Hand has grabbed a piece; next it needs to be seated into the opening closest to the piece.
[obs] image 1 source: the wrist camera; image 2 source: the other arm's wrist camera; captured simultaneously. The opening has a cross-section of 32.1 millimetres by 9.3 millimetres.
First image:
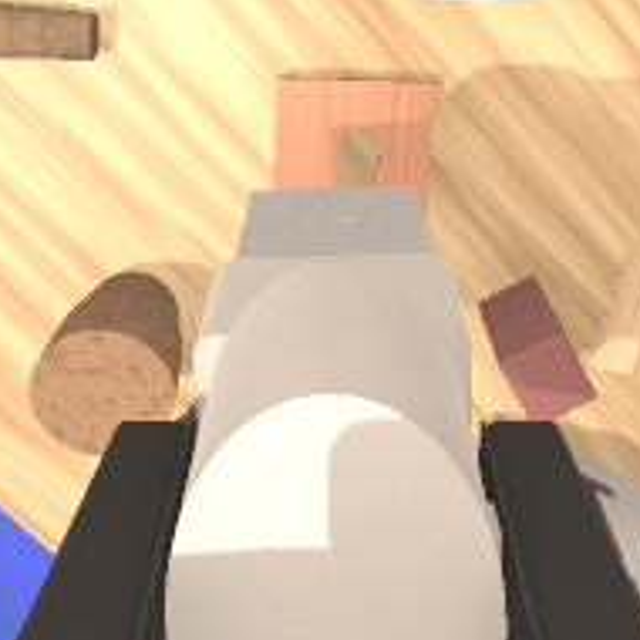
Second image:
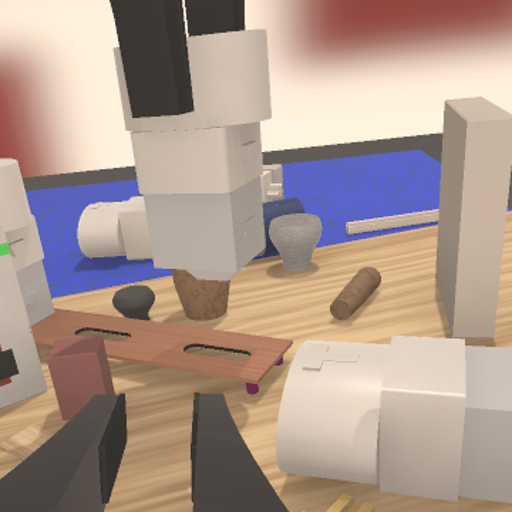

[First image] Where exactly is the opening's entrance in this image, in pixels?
[356, 193]
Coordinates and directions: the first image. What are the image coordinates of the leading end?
[336, 254]
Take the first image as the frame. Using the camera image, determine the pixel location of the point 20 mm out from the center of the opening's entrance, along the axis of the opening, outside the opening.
[360, 229]
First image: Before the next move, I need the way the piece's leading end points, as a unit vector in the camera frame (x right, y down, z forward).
[0.00, -0.27, 0.96]
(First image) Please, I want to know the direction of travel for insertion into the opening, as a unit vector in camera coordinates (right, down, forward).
[-0.02, -0.27, 0.96]
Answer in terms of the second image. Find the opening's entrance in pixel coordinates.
[216, 351]
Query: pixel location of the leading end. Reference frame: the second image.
[213, 278]
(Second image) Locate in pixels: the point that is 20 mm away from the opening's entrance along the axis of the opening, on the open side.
[210, 309]
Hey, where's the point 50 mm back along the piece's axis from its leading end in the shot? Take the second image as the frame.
[199, 153]
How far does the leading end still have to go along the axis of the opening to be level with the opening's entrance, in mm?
31.3 mm
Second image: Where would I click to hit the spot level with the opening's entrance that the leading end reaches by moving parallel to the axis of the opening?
[221, 346]
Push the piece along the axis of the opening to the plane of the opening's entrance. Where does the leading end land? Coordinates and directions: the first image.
[334, 194]
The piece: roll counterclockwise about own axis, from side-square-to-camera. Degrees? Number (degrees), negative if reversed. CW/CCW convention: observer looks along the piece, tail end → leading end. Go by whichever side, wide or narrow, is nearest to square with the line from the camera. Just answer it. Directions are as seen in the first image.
+2
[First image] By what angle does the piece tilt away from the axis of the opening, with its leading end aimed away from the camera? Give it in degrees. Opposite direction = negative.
0
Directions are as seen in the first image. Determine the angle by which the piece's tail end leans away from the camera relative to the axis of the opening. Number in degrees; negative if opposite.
0
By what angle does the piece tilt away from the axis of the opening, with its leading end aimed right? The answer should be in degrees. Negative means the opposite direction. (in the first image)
+1
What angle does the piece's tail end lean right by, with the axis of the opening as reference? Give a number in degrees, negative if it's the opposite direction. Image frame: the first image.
-1
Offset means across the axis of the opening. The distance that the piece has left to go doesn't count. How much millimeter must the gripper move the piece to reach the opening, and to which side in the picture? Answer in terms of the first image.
5.2 mm to the right
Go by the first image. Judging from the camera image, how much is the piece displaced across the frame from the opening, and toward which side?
5.2 mm toward the left
